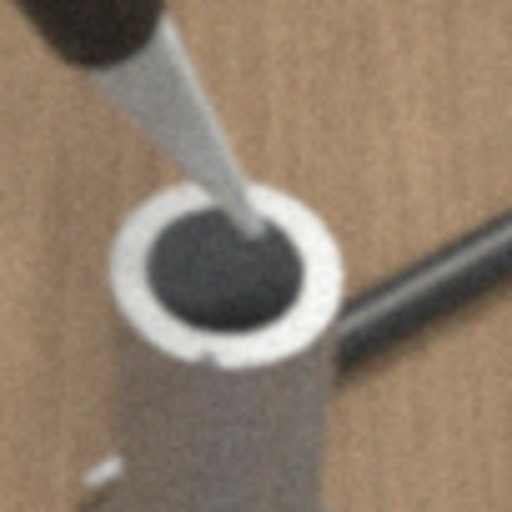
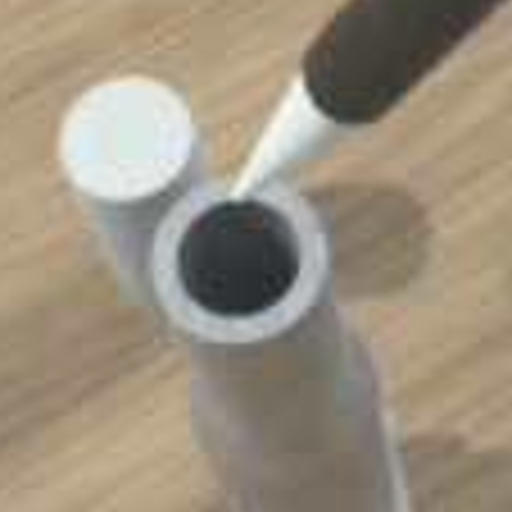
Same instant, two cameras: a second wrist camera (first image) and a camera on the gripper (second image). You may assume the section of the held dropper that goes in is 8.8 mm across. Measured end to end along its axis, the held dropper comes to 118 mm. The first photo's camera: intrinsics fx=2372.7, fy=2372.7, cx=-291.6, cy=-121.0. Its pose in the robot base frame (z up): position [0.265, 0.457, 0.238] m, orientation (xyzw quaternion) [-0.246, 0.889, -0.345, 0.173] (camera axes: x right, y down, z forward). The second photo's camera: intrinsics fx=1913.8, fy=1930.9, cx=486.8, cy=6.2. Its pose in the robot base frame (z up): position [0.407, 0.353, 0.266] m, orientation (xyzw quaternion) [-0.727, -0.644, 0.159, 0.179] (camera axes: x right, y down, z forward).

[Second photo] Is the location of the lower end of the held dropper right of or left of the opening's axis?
right
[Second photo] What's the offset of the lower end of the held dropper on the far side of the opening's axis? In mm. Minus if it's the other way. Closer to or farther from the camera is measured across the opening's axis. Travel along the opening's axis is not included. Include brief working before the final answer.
The second photo: lower end at (239, 195), opening at (238, 257)
The first photo: lower end at (255, 228), opening at (224, 269)
Let g be the gap along the axis, d the offset away from the second photo's camera, and s the offset to the right in the second photo
s ≈ 2.3 mm
In the second photo it looks 6.9 mm out along the axis: 0.37 g + 0.93 d - 0.01 s = 6.9
In the first photo it looks 4.0 mm out along the axis: 0.58 g - 0.16 d - 0.8 s = 4.0
Solving: g = 10.9 mm, d = 3.1 mm
So: 3.1
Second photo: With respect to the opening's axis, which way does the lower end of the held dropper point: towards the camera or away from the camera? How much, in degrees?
away, 13°
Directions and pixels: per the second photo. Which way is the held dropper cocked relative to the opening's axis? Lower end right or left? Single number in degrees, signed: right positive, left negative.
-17
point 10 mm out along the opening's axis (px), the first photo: (226, 207)
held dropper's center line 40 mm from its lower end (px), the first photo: (123, 42)
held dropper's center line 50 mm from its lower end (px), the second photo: (364, 62)
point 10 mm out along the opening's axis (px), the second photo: (229, 227)
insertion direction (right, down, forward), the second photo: [0.00, 0.46, 0.89]
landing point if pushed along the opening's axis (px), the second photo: (249, 228)
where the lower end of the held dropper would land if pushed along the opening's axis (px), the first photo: (252, 296)
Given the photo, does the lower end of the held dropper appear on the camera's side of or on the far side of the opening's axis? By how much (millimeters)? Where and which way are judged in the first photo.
camera's side, 2.8 mm
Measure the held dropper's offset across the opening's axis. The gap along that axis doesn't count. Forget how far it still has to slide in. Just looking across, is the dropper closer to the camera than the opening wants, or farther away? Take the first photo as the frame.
closer
